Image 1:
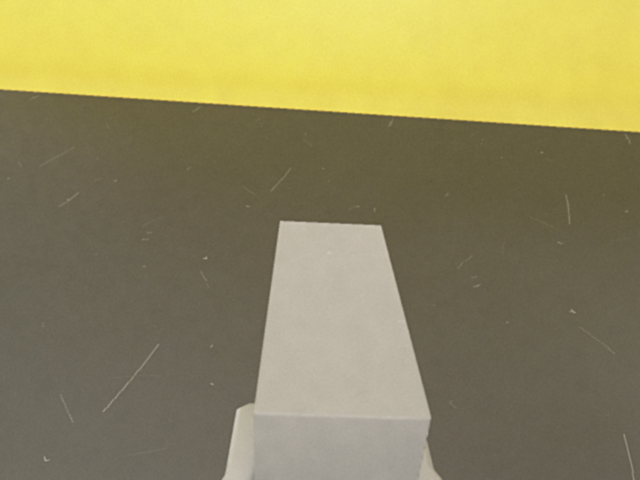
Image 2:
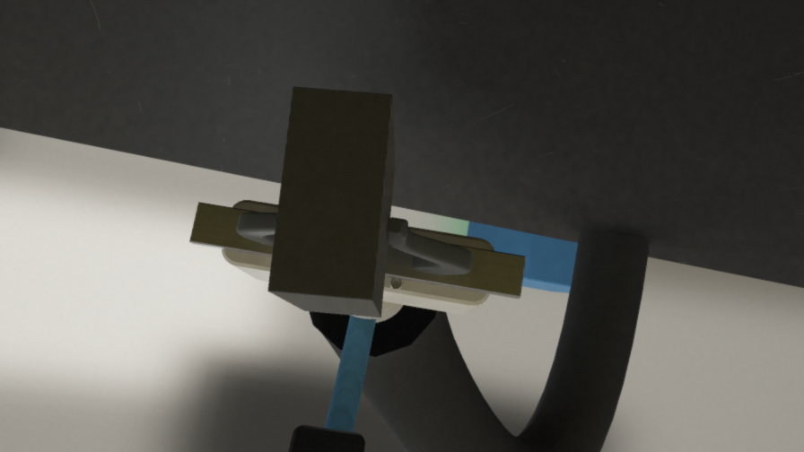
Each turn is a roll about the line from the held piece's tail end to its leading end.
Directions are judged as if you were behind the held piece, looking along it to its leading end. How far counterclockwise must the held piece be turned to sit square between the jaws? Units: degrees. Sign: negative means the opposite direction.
4.6
